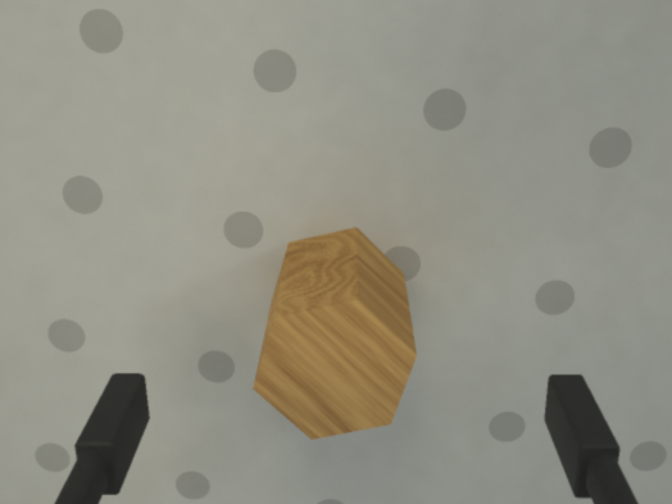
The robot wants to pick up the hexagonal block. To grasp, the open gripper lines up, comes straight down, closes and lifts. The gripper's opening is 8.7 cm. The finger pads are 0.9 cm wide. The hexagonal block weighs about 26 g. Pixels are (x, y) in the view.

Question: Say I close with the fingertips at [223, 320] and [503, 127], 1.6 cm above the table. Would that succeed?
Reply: No
